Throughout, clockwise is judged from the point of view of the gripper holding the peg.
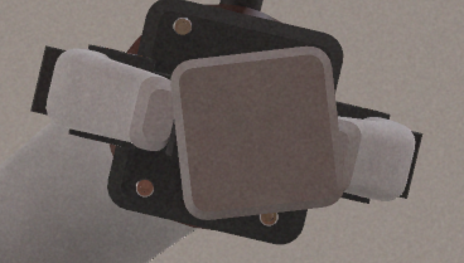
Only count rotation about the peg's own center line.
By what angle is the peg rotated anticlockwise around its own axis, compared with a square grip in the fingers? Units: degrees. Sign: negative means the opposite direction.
-20
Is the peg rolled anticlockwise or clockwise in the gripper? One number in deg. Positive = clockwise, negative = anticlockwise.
+20
